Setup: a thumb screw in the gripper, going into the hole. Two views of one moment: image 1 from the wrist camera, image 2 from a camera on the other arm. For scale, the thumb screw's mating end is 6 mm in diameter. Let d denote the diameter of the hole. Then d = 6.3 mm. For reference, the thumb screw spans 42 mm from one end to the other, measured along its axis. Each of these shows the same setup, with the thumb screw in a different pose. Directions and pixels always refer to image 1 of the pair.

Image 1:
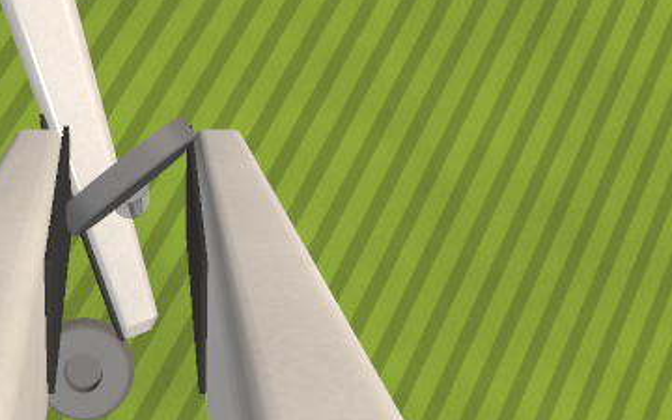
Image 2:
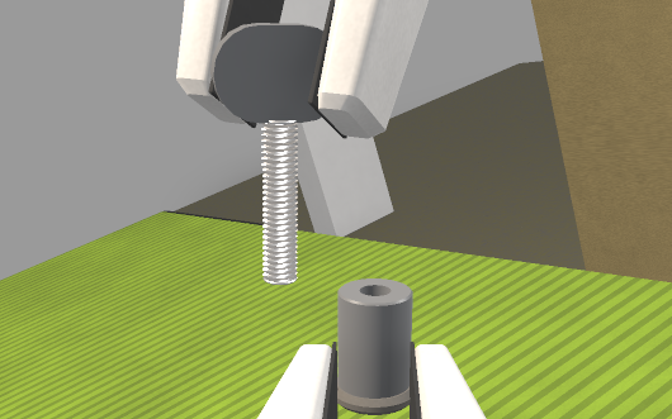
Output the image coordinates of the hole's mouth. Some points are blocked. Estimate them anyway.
(83, 373)

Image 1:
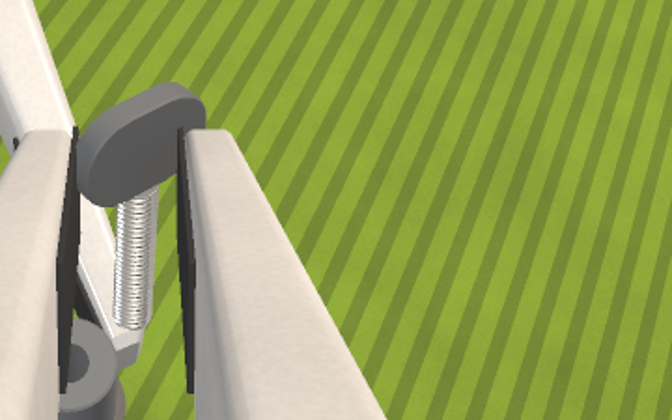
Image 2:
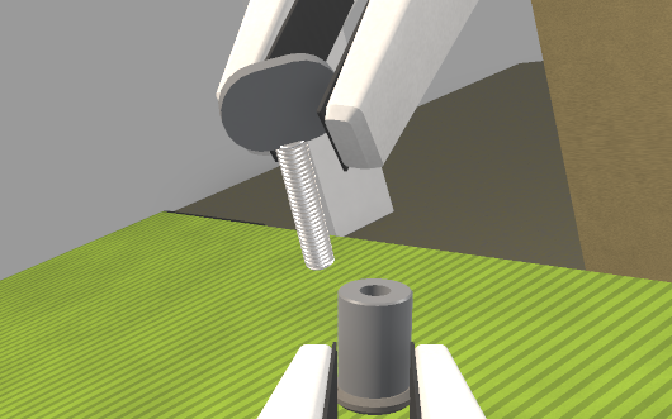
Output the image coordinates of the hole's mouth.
(68, 363)

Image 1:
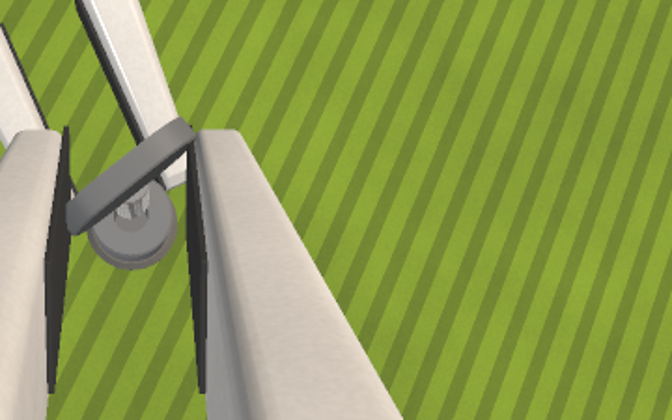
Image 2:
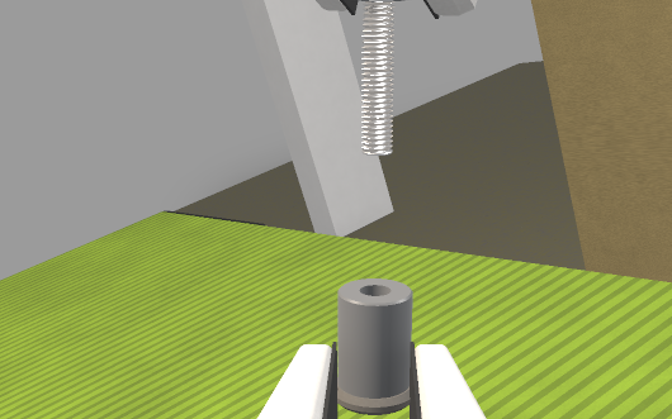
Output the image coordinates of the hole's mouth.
(131, 214)

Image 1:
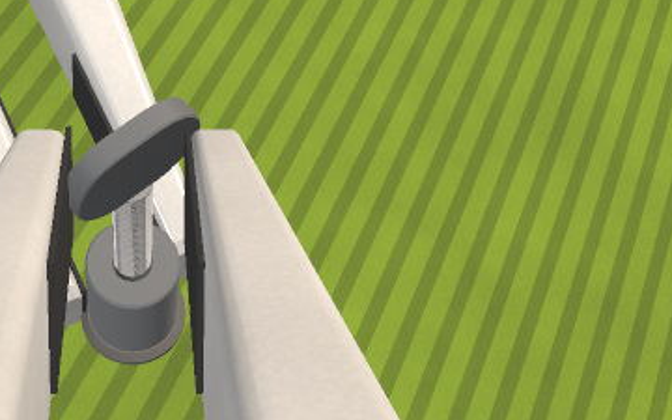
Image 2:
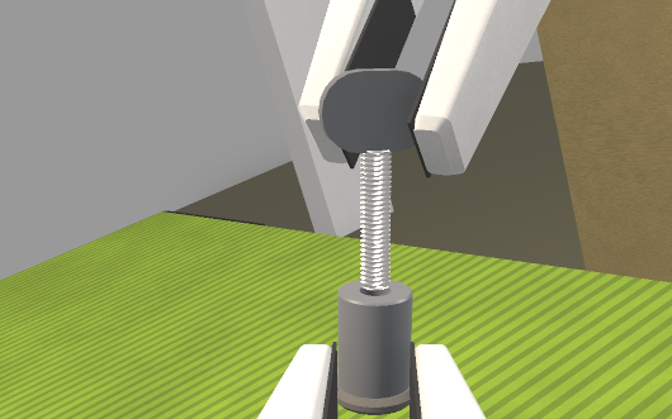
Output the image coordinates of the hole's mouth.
(132, 262)

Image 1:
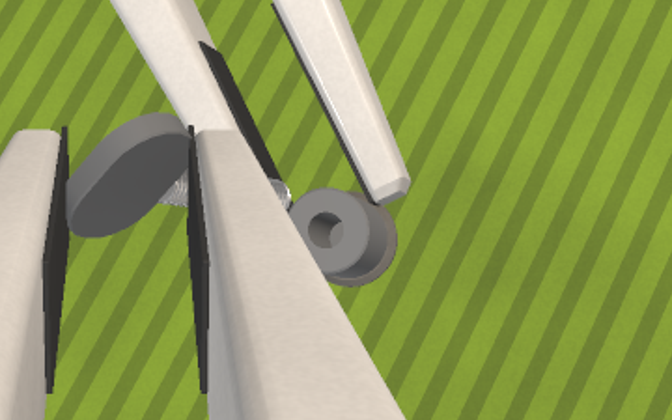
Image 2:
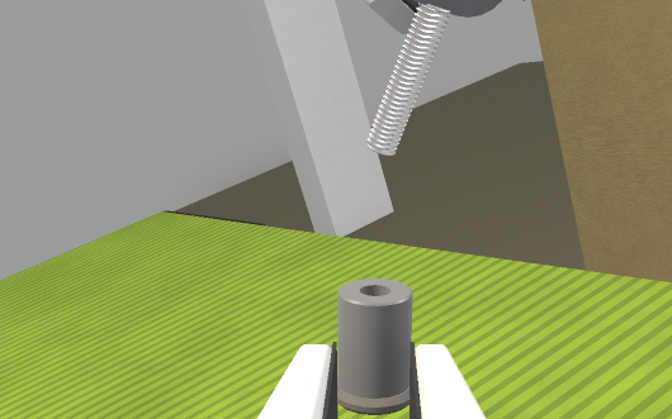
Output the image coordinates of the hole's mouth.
(325, 230)

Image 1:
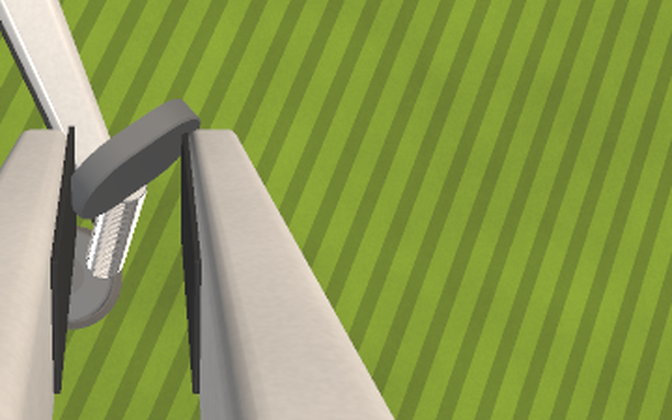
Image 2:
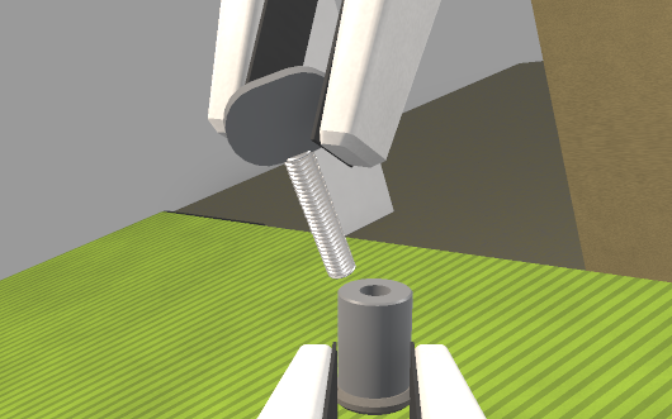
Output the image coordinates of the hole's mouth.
(64, 275)
